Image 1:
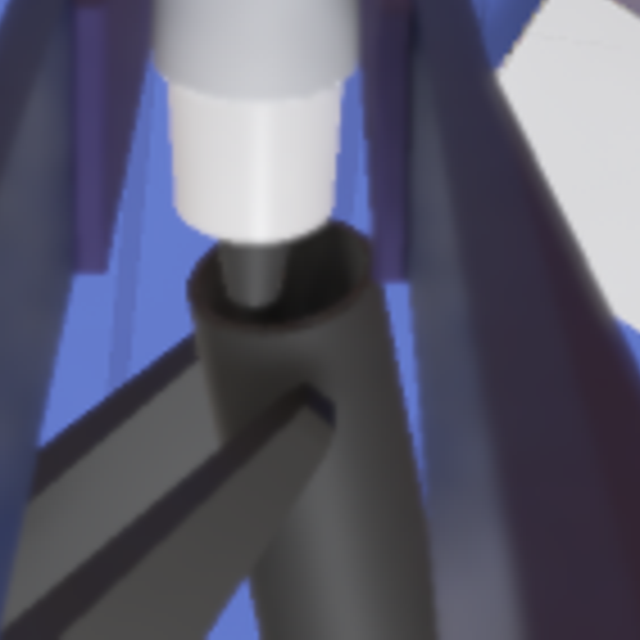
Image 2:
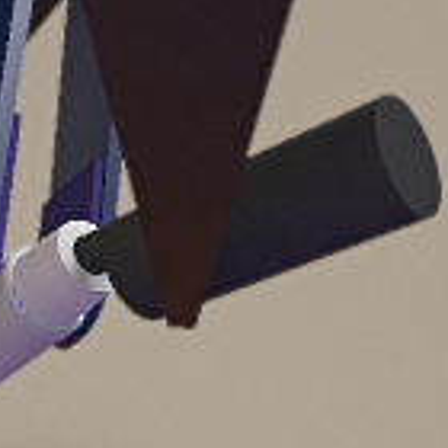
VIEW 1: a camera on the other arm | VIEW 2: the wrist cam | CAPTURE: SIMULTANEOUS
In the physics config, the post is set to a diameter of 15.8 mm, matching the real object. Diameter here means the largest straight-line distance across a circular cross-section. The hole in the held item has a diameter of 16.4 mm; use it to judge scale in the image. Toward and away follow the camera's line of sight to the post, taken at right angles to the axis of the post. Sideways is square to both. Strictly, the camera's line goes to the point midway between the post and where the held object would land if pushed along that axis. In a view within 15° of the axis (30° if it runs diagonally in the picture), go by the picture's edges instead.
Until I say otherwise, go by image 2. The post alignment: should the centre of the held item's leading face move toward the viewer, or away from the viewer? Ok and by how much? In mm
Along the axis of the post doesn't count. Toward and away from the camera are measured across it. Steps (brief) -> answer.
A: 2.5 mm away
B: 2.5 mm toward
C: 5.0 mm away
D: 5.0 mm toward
Image 2: leading end at (139, 268), post at (121, 232)
Image 1: leading end at (281, 270), post at (253, 291)
Let g be the gap along the axis, d the offset away from image 2's camera, and s the offset downward in image 2
s ≈ 6.8 mm
In image 2 it looks -1.3 mm out along the axis: 0.77 g + 0.64 d - 0.01 s = -1.3
In image 1 it looks 2.7 mm across the axis (right is positive): 0.57 d + 0.82 s = 2.7
Solving: g = 2.6 mm, d = -5.0 mm
Answer: C

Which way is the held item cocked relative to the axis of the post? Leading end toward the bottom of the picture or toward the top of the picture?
up

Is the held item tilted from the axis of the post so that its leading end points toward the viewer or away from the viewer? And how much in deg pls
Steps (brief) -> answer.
If it were straight, the held item would be seen about 50° from end-on
It's seen about 54° from end-on
Its rear end leans 54 - 50 = 4° away from the viewer, so its leading end points toward the viewer
Answer: toward, 4°

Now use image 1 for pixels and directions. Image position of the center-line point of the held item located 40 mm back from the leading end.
(351, 617)

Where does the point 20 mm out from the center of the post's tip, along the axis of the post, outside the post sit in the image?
(251, 489)

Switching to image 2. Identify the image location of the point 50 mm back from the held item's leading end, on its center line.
(399, 160)

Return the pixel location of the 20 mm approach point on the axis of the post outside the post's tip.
(196, 173)

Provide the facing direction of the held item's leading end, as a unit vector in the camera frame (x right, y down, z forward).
[-0.77, 0.25, 0.59]

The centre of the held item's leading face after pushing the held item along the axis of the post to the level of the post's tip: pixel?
(130, 275)

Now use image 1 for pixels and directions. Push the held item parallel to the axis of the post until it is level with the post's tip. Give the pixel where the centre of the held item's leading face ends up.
(282, 246)

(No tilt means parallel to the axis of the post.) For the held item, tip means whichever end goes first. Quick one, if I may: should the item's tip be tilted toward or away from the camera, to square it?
Away

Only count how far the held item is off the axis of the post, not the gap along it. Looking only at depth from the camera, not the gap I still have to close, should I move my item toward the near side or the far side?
Toward the near side.

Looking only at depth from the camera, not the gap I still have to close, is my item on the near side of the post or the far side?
It's on the far side.

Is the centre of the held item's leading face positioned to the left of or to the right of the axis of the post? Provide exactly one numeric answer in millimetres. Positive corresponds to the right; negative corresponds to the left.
2.6

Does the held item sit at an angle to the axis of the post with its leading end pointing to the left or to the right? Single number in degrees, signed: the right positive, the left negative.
-11

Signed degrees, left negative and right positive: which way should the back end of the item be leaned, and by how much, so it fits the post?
-11°
